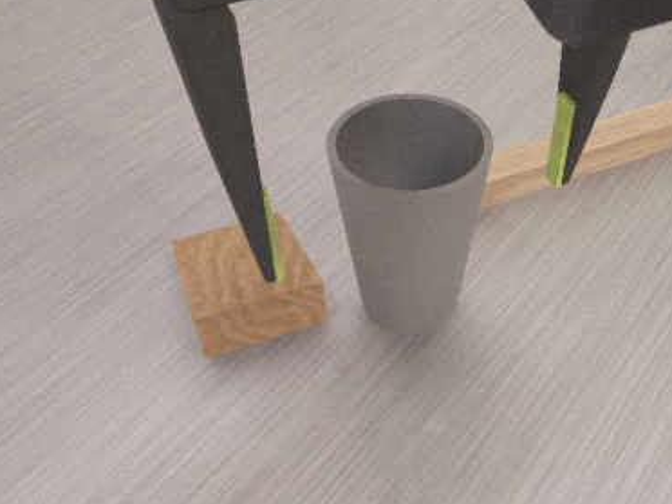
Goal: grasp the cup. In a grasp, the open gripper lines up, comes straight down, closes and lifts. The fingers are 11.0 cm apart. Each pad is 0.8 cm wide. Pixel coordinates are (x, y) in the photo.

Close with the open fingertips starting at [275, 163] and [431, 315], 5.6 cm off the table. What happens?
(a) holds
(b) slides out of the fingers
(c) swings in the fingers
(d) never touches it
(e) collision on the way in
b
